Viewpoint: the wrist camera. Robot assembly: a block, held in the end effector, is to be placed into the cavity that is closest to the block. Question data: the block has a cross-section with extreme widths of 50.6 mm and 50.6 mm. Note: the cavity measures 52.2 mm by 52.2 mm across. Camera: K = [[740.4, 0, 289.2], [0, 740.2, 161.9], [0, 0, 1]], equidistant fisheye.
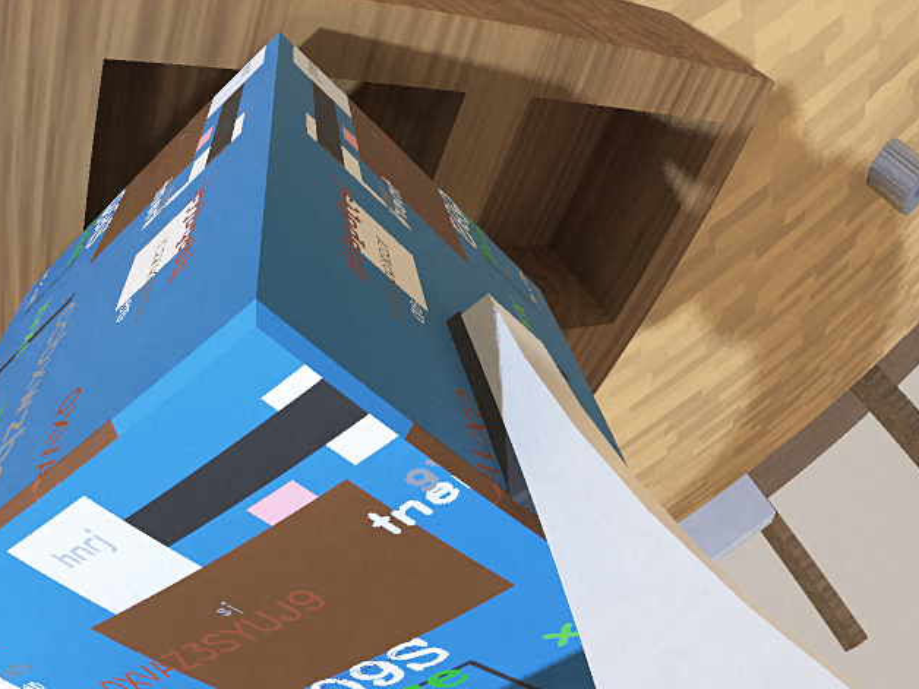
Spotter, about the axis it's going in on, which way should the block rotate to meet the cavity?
Counterclockwise
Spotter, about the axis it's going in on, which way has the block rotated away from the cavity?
Clockwise
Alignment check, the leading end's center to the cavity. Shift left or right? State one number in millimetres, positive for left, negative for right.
-0.3
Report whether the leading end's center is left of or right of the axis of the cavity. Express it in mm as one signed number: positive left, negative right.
+0.3
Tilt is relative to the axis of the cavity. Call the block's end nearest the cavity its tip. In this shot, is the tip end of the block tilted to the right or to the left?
It's tilted to the right.
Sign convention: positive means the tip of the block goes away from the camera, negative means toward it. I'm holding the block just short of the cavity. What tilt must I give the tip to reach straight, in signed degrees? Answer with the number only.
-16
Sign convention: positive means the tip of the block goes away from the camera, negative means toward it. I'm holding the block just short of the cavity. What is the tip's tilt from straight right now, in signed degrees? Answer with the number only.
16
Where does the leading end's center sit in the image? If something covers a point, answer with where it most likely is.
(282, 292)
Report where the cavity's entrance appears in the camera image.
(260, 233)
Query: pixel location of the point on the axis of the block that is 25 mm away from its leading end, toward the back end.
(279, 417)
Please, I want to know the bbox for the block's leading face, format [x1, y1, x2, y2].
[36, 38, 531, 470]
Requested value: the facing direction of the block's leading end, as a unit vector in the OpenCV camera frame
[0.01, -0.38, 0.92]
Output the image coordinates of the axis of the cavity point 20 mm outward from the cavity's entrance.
(301, 328)
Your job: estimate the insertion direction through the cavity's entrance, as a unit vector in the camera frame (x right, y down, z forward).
[-0.29, -0.54, 0.79]
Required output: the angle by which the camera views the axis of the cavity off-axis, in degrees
42 deg
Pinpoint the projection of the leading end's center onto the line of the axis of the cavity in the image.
(285, 292)
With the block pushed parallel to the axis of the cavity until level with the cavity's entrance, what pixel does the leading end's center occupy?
(257, 234)
